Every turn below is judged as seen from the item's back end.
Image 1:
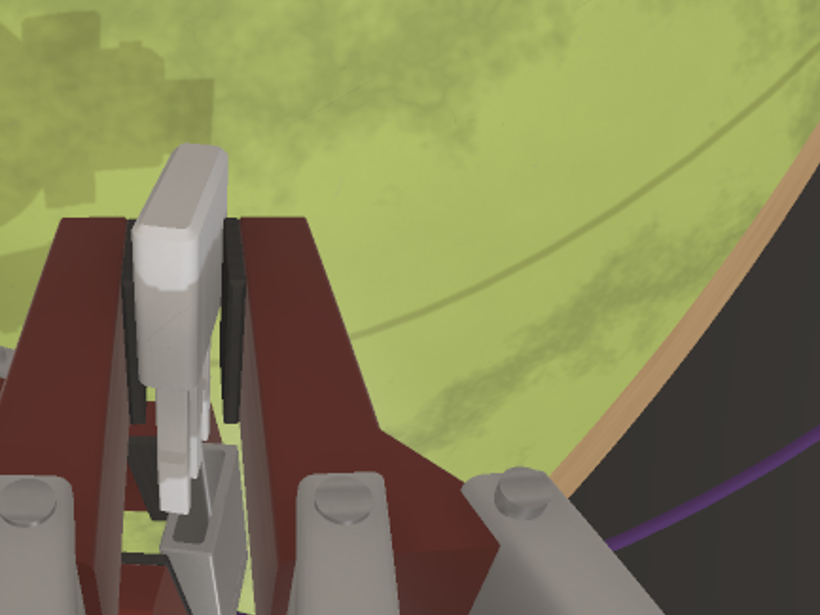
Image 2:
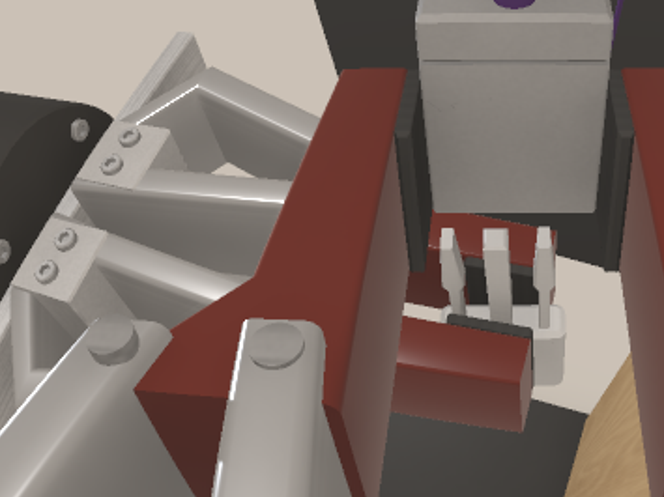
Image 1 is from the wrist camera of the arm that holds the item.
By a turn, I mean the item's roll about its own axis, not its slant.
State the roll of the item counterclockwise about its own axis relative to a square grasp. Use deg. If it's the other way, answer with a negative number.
-12
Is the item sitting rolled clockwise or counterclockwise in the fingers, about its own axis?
clockwise
